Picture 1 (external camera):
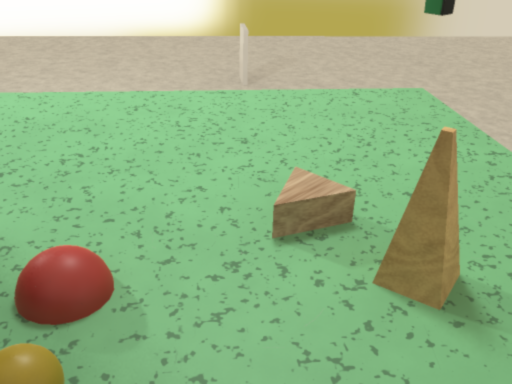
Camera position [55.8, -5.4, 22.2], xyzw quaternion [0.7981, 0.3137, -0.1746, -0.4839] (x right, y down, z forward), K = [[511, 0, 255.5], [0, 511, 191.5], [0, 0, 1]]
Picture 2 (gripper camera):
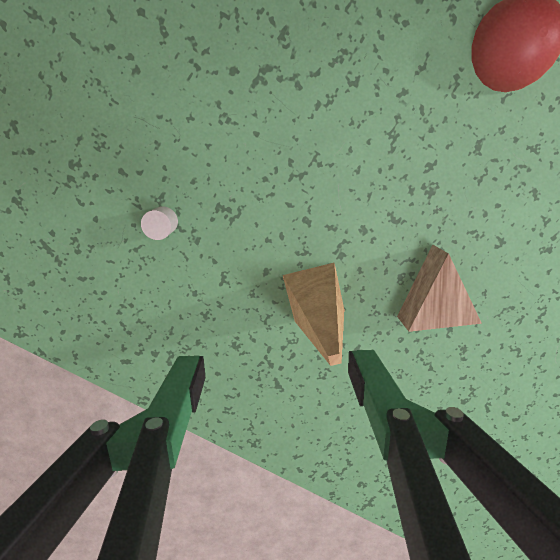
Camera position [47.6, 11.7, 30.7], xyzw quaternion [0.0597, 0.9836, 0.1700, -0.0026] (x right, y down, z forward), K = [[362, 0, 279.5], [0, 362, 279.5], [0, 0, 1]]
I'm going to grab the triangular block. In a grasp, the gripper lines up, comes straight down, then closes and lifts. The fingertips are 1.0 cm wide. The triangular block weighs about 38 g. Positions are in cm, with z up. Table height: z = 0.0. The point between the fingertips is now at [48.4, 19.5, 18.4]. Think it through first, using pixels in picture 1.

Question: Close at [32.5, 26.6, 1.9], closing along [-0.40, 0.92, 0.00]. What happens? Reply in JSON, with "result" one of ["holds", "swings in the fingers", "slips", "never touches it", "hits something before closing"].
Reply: Open fingertips: [289, 200] and [305, 173]
Their height above the table: 1.9 cm
Way in: a finger hits the triangular block at [295, 190].
Answer: {"result": "hits something before closing"}
